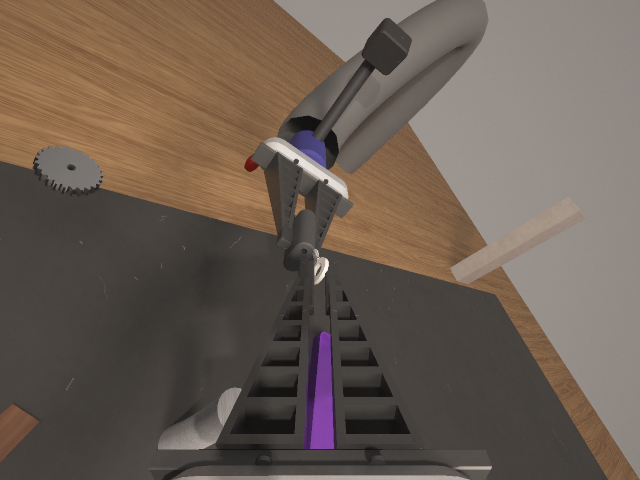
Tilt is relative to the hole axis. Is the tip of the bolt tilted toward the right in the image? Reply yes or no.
no

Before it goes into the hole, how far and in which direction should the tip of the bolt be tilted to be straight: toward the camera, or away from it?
3.3° toward the camera

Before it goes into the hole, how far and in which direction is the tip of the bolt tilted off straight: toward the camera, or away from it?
3.3° away from the camera

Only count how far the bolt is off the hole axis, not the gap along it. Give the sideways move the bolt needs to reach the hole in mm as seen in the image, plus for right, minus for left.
-7 mm
